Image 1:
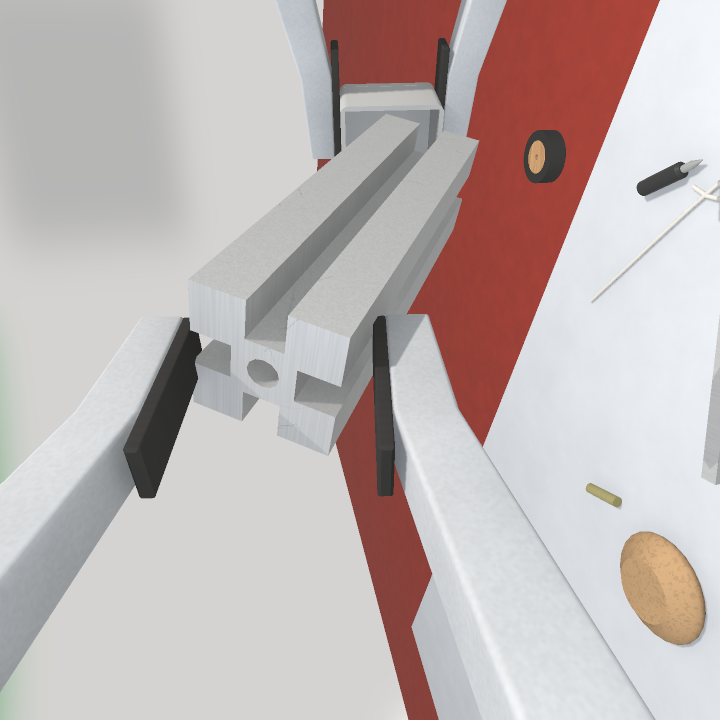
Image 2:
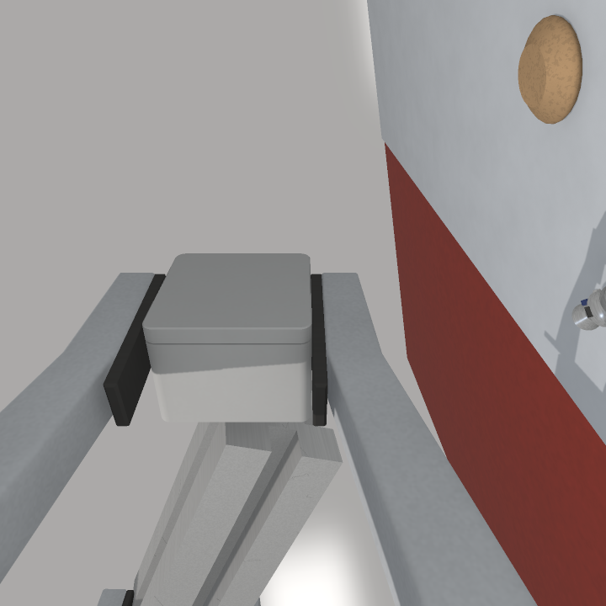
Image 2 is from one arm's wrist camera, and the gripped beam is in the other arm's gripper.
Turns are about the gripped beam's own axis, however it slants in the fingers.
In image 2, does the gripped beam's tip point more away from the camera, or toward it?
toward
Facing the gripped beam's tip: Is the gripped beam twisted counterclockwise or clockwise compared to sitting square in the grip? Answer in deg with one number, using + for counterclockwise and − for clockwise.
10
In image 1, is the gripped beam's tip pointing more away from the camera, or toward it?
away
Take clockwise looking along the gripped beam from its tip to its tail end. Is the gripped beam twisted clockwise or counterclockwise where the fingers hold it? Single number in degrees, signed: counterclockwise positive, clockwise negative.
10
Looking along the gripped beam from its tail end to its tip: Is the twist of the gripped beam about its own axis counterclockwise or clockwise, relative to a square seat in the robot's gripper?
clockwise
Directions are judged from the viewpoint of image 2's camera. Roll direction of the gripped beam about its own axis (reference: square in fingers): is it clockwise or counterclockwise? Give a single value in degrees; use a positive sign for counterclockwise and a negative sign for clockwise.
10
